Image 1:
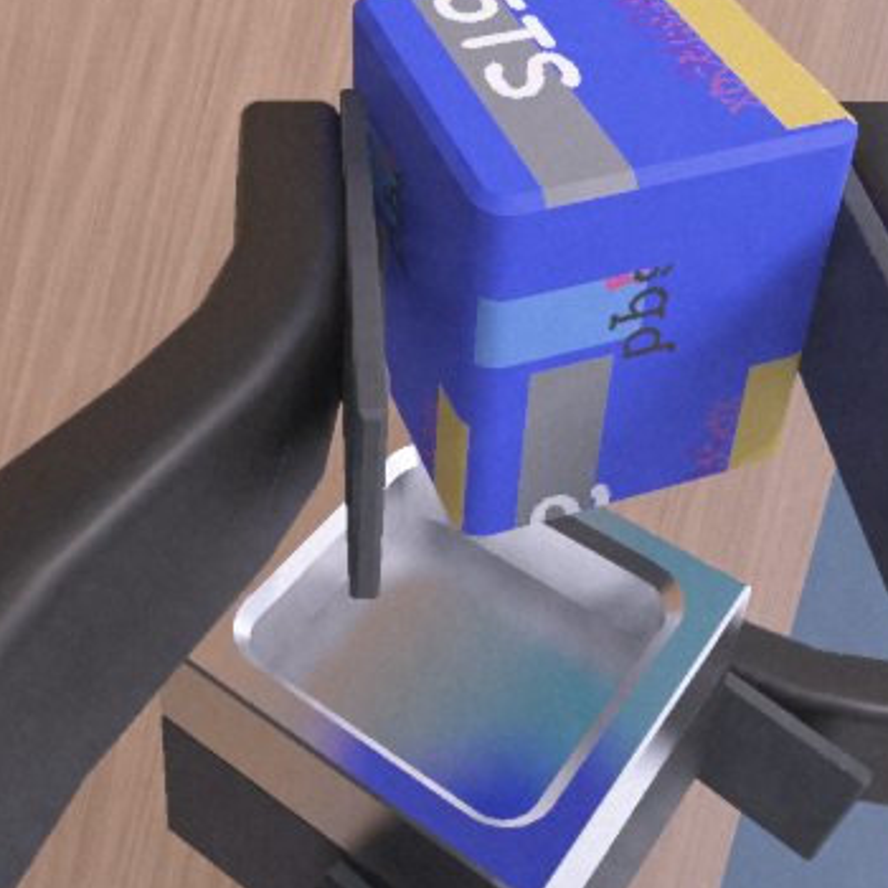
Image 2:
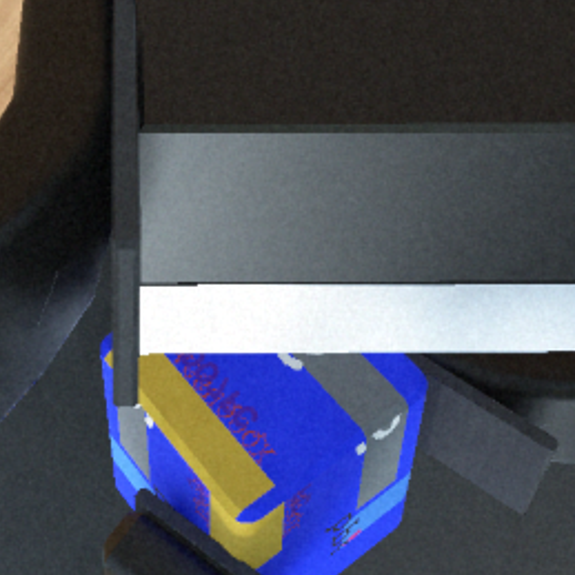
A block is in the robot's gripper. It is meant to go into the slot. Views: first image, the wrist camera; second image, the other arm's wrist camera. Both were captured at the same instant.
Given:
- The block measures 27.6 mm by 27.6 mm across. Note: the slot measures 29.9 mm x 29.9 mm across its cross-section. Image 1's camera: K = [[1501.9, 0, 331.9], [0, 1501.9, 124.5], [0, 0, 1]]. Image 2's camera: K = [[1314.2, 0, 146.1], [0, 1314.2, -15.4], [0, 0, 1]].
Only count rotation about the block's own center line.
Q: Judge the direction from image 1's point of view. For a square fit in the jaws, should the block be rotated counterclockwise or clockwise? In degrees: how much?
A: Clockwise, 17°

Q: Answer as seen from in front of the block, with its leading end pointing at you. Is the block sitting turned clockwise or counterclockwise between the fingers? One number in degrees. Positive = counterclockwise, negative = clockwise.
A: -17

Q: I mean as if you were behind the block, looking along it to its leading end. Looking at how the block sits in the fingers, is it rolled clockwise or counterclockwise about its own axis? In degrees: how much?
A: Counterclockwise, 17°

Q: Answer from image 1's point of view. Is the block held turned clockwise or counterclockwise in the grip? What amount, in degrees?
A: Counterclockwise, 17°
